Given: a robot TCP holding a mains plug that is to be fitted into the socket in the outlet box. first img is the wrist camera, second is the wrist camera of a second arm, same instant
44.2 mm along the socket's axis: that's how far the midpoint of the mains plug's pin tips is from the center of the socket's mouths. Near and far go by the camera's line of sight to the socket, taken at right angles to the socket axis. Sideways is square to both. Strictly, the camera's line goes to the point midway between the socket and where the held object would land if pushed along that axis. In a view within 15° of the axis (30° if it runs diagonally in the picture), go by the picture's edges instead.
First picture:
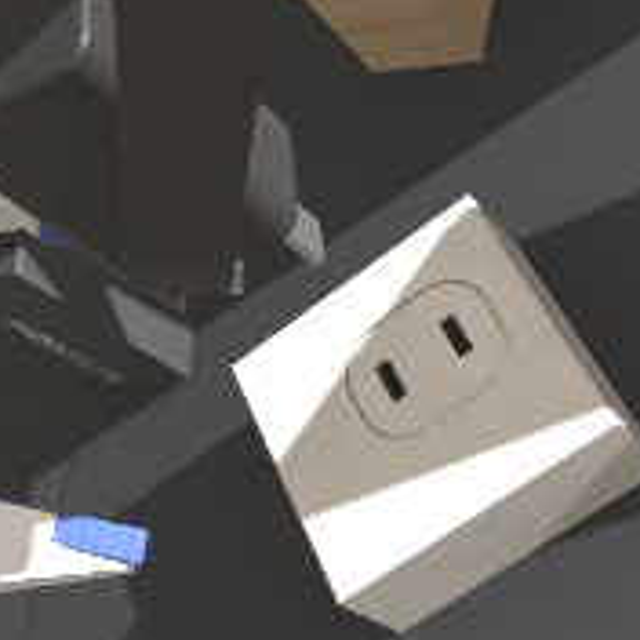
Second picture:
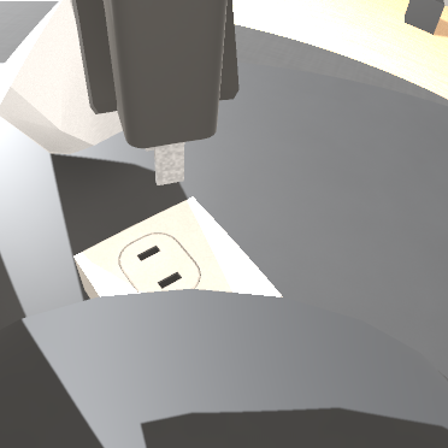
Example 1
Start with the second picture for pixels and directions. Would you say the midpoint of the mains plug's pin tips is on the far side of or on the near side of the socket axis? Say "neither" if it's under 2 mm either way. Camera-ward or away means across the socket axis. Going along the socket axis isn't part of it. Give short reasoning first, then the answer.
The second picture: tip at (163, 164), socket at (159, 266)
The first picture: tip at (277, 260), socket at (423, 358)
Let g be the gap along the axis, d the offset away from the second picture's camera, and s the offset to the right in the second picture
s ≈ 2.1 mm
In the second picture it looks 24.6 mm out along the axis: 0.57 g + 0.82 d - 0.01 s = 24.6
In the first picture it looks 23.4 mm out along the axis: 0.55 g - 0.64 d - 0.54 s = 23.4
Solving: g = 44.0 mm, d = -0.5 mm
Answer: neither
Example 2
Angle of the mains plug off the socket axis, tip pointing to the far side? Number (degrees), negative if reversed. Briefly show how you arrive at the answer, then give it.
Tip at (163, 164)
30 mm back along its center line: (159, 55)
If it were straight, that would be at (161, 54)
The difference has a component of 0.5 px to the near side
At about 2.25 px/mm, that's 0.5 / 2.25 = 0.2 mm
Its rear end leans asin(0.2 / 30) = 0° that way
Answer: 0
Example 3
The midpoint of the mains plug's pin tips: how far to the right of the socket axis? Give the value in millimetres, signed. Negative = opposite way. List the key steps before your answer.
Tip at (163, 164), socket at (159, 266)
Gap along the axis ≈ 44.2 mm
Pushed straight in, it lands at (165, 267)
Its miss has a component of 6.5 px right
Scale that way ≈ 3.11 px/mm
Offset = 6.5 / 3.11 = 2.1 mm
Answer: 2.1
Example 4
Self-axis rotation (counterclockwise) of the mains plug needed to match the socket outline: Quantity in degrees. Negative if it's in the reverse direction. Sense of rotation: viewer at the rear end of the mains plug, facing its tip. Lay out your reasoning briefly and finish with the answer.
Across its tip, its midline runs from (150, 166) to (176, 162)
Matched to the socket, that would run from (152, 169) to (174, 159)
So it's rolled about 19° clockwise
Answer: 19
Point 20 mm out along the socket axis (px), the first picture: (364, 311)
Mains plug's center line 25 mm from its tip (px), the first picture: (173, 177)
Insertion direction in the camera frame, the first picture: [0.57, 0.39, 0.72]
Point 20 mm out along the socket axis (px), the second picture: (157, 226)
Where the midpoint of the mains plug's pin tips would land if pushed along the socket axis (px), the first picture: (419, 370)
